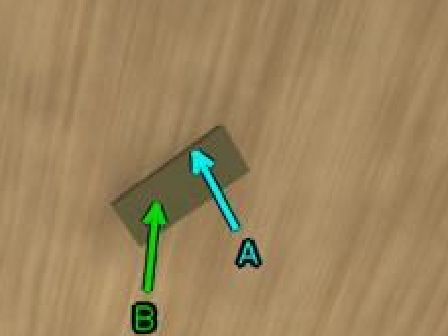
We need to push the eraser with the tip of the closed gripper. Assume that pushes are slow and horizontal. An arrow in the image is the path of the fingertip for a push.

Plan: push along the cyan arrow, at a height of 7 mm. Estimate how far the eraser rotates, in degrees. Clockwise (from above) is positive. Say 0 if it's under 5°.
-47
